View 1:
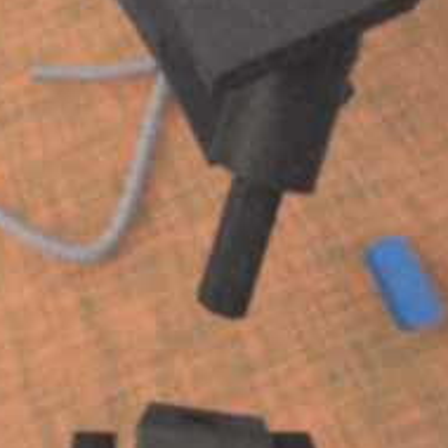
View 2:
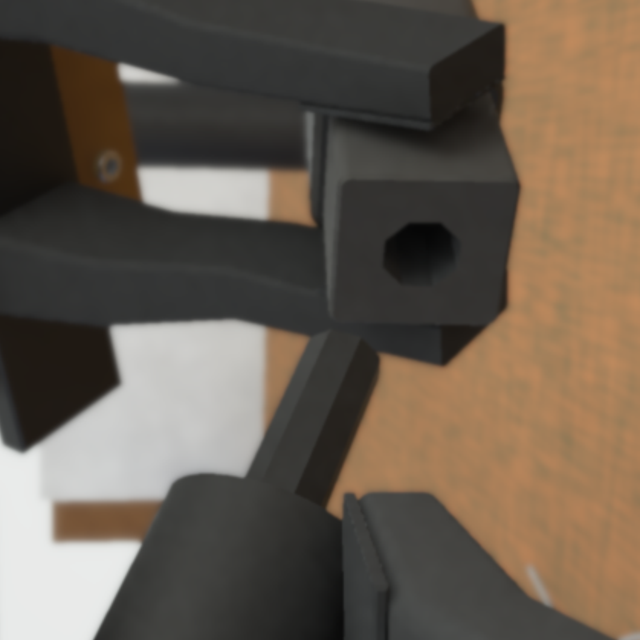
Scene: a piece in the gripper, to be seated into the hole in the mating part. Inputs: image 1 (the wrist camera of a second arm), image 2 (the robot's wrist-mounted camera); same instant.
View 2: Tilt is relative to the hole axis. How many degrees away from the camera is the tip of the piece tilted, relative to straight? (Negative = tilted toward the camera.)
-10.9°
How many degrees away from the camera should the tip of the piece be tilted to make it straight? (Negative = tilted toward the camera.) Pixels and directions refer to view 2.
10.9°
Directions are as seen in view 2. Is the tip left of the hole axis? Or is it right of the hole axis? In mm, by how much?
Left, 7.7 mm
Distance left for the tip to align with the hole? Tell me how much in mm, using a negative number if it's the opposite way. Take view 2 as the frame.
-7.7
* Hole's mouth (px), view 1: [205, 420]
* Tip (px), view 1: [220, 306]
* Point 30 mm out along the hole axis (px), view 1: [215, 185]
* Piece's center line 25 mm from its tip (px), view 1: [278, 116]
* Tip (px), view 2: [345, 355]
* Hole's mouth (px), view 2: [421, 254]
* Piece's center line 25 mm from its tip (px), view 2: [232, 615]
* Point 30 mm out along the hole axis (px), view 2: [462, 482]
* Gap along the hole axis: 13.9 mm
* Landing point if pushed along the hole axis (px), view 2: [338, 264]
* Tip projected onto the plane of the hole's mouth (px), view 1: [215, 434]
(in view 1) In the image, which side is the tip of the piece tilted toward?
Left
